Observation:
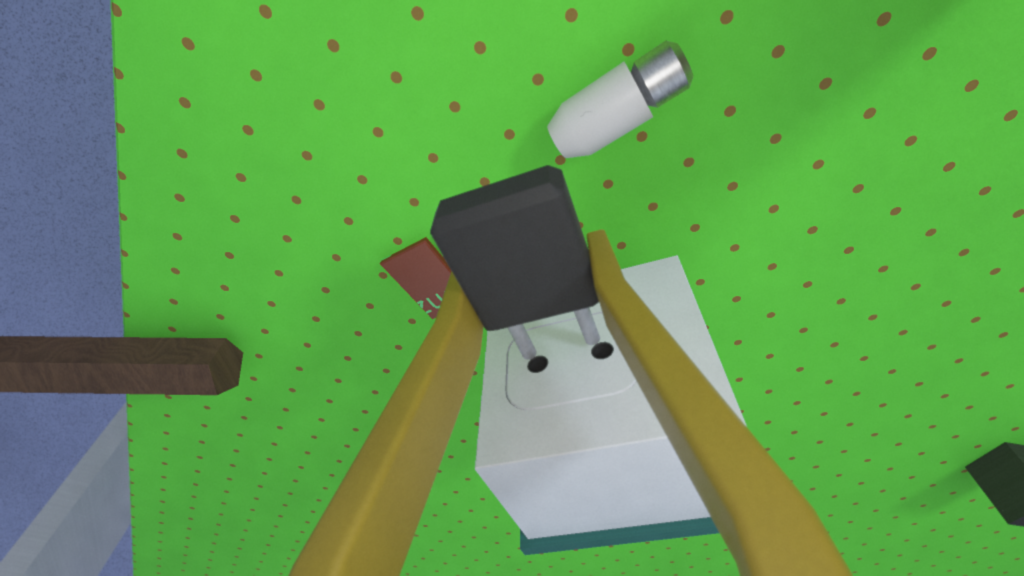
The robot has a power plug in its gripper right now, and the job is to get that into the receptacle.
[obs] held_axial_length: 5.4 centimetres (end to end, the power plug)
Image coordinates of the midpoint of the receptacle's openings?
[569, 357]
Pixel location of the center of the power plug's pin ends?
[561, 347]
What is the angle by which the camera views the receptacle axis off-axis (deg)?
43°
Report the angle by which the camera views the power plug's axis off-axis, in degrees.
44°
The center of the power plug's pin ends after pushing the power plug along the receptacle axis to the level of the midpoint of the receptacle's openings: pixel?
[562, 350]
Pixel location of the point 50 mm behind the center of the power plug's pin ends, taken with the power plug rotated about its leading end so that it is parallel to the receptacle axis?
[501, 204]
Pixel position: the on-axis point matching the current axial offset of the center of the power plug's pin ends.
[568, 354]
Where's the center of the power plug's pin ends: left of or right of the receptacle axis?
Left
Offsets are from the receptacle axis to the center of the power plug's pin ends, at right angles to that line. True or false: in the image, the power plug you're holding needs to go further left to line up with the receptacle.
False
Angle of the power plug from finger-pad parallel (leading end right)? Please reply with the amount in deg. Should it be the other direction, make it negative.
2
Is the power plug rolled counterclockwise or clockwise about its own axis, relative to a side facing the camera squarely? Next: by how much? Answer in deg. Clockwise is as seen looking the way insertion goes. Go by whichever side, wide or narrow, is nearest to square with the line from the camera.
Clockwise, 15°
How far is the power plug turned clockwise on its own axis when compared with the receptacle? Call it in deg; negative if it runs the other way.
0
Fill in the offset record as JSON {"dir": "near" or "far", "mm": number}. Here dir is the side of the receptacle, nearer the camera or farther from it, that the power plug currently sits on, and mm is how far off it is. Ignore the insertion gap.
{"dir": "far", "mm": 4}
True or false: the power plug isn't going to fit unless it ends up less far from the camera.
True
